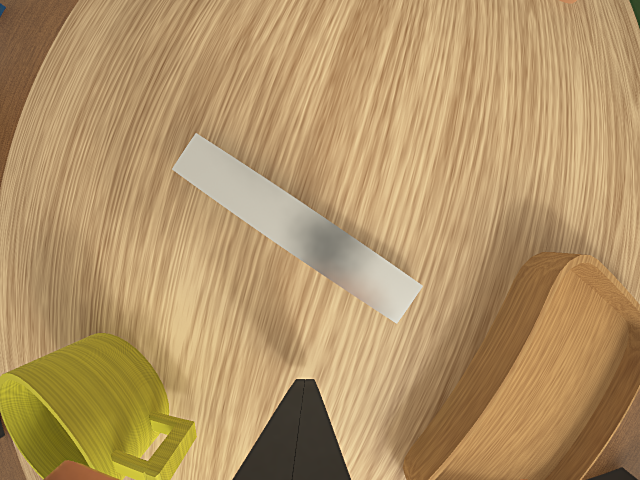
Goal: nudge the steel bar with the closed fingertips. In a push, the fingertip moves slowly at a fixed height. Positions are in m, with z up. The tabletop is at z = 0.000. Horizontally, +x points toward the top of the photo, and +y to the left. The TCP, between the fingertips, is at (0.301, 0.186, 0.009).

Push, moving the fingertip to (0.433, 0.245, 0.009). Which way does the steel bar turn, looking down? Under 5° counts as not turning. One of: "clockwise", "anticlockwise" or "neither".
clockwise
